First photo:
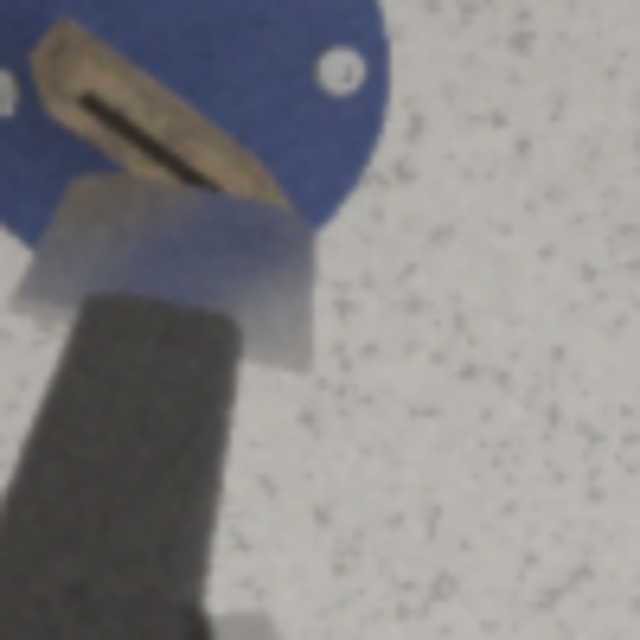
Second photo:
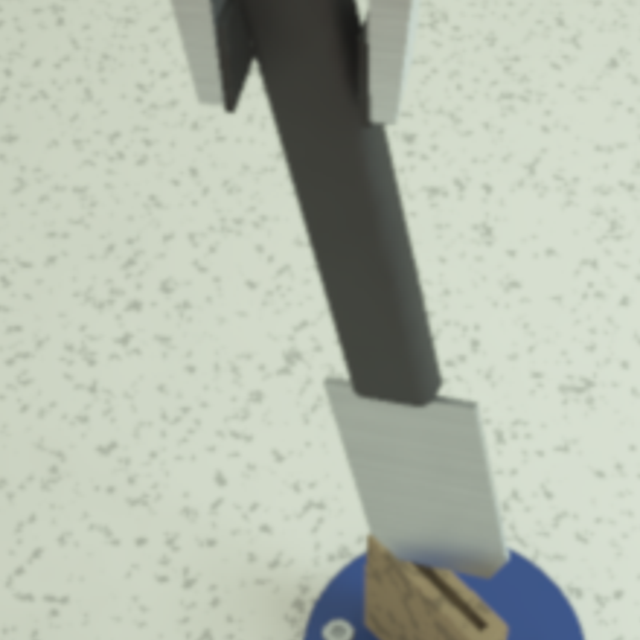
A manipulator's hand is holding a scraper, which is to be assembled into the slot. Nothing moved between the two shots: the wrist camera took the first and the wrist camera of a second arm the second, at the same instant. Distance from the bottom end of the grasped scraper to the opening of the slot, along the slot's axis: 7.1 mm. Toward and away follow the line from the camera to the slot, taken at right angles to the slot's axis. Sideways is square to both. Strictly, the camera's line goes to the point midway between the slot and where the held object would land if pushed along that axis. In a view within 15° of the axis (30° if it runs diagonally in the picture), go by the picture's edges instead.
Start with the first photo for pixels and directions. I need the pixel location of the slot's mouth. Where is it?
[177, 166]

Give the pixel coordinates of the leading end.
[198, 191]

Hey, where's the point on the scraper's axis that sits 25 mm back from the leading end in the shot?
[182, 251]

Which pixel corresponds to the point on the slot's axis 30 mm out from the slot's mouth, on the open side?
[212, 233]

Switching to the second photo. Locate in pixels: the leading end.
[444, 567]

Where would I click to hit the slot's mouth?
[435, 580]

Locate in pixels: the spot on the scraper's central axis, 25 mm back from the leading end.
[424, 489]

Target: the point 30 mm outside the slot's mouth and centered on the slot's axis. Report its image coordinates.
[443, 491]

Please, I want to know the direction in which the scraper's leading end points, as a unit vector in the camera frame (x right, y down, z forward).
[0.16, 0.69, 0.71]

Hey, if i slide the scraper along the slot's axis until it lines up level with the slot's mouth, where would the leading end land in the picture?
[442, 587]

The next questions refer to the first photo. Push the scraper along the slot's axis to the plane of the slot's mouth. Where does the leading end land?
[190, 176]

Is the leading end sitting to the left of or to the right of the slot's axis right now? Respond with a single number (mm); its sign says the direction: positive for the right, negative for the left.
0.8

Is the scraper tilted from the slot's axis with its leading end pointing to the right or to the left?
Right

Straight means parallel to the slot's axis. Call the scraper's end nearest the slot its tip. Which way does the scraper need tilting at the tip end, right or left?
Left

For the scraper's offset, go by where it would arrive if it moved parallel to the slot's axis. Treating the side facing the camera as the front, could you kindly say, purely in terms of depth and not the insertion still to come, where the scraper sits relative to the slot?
Behind it

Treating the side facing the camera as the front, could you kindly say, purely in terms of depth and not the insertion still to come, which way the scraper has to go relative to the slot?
Toward the front

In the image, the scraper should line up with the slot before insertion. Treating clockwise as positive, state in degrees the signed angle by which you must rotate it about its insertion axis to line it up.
+29°

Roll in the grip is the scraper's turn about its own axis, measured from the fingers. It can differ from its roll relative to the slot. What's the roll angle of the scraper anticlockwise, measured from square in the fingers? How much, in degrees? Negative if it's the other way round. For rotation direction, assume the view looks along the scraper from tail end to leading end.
-11
